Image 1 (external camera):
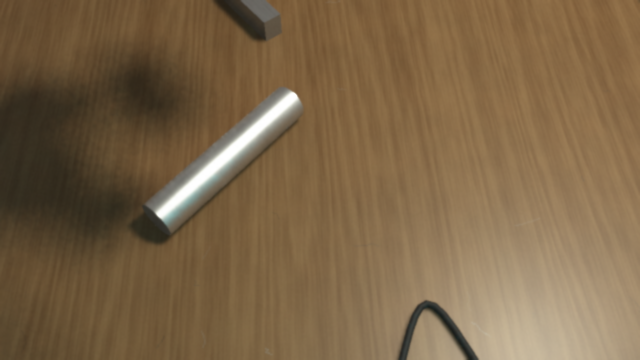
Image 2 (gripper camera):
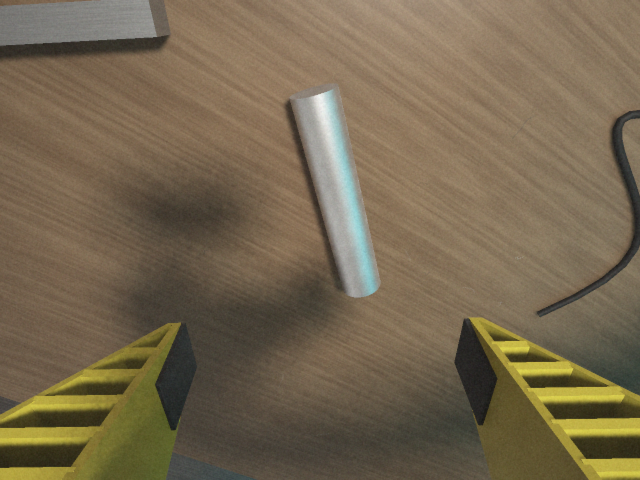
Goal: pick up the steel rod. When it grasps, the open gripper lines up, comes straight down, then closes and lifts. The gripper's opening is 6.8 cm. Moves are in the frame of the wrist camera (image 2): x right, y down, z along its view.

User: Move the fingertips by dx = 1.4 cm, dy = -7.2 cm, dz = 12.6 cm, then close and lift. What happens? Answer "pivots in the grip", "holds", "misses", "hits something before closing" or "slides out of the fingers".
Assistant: slides out of the fingers
